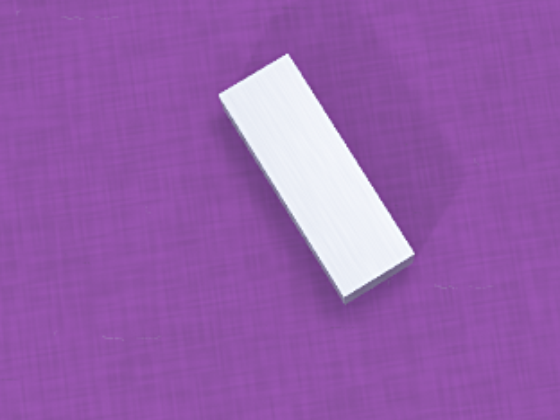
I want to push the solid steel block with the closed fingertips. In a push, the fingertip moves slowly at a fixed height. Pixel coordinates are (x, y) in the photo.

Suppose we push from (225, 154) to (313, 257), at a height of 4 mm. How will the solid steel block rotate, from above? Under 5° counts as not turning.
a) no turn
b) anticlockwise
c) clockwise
a
